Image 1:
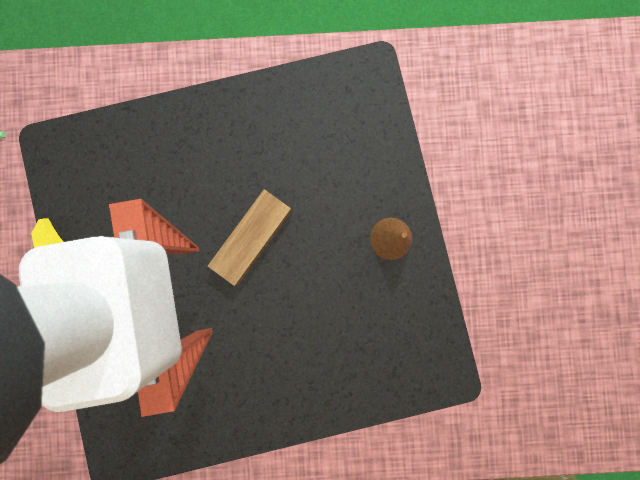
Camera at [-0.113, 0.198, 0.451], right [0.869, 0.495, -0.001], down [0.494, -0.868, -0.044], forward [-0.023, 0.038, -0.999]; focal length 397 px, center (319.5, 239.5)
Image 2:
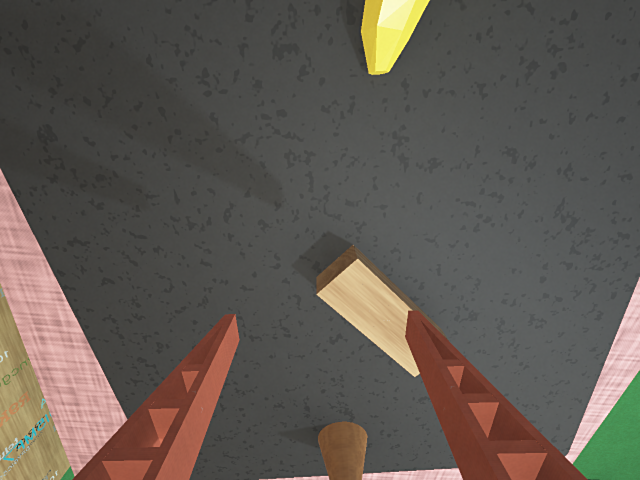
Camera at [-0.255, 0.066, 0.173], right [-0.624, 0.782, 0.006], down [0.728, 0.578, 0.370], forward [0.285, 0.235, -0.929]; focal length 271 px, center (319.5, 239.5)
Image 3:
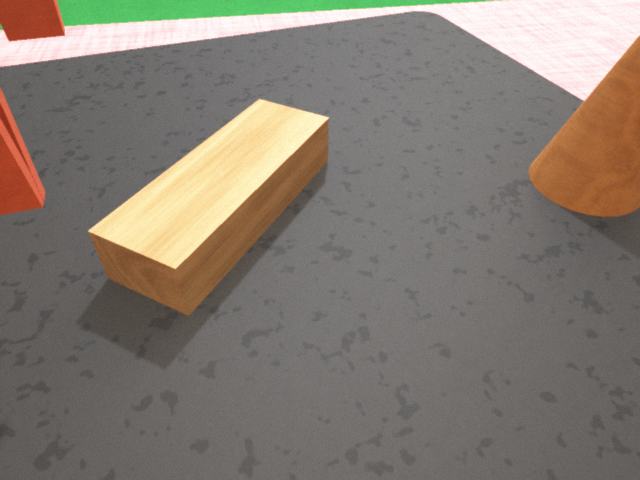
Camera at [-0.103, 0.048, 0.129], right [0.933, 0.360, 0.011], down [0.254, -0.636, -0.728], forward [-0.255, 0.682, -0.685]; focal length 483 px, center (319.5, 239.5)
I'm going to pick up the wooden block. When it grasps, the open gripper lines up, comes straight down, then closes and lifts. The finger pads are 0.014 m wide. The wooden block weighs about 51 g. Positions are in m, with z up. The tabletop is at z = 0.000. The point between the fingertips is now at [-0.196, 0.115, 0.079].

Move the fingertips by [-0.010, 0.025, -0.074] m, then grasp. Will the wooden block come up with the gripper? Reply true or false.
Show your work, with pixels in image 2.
Open fingertips: [305, 264] and [409, 262]
Their height above the table: 0.005 m
Way in: clear.
The fingers overlap it by 0.017 m from their tips.
They meet a corner or a slope.
That's too steep for friction to hold.
Answer: false
